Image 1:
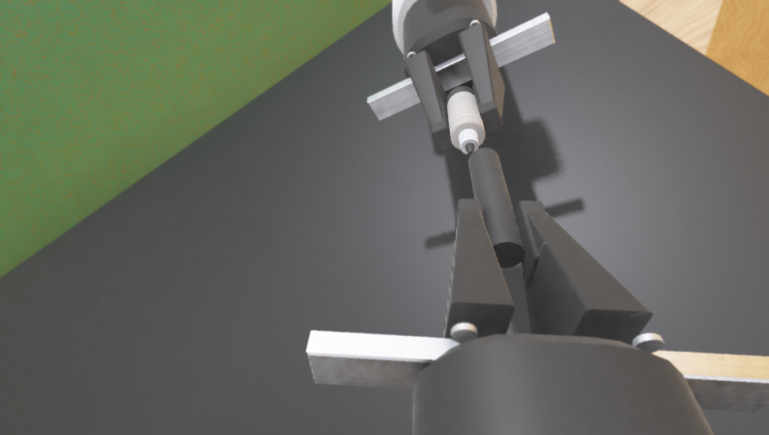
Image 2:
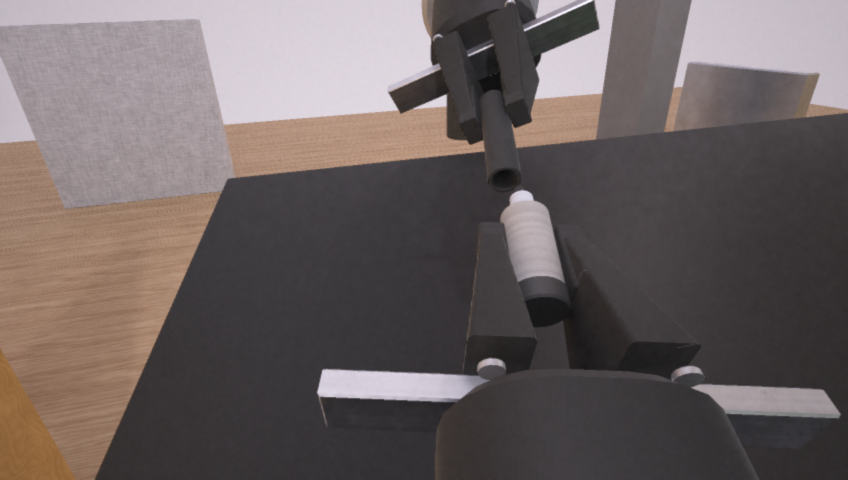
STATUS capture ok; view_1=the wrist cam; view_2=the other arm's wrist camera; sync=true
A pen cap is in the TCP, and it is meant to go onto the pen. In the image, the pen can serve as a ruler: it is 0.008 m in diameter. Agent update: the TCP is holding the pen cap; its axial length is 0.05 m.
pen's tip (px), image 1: [471, 153]
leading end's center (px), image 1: [483, 160]
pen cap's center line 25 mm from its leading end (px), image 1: [492, 201]
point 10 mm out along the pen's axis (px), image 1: [473, 168]
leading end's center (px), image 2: [504, 180]
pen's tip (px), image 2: [519, 188]
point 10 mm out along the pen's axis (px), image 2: [515, 169]
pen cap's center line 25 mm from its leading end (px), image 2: [498, 137]
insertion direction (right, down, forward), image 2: [-0.04, 0.73, -0.68]
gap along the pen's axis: 5.4 mm
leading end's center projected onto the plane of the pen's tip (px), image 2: [506, 190]
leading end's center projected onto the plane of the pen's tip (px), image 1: [481, 152]
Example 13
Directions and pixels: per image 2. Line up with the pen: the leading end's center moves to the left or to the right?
right
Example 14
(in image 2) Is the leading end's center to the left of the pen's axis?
yes
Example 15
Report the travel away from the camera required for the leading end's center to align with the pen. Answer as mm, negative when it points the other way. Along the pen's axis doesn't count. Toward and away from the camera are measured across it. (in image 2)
0.0
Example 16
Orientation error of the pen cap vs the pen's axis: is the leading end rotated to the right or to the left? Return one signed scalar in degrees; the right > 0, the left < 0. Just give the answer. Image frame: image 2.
0
